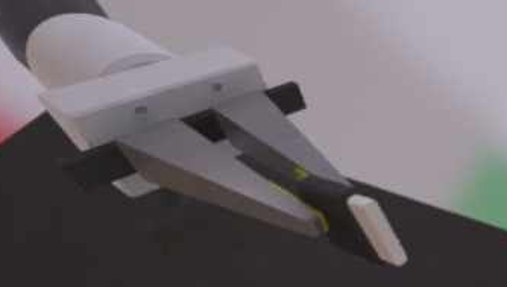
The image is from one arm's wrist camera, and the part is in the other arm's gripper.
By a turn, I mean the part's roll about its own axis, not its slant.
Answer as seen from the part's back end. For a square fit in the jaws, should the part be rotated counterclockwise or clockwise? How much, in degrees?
3 degrees counterclockwise
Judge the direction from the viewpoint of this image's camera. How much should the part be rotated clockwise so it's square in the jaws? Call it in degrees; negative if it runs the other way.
+3
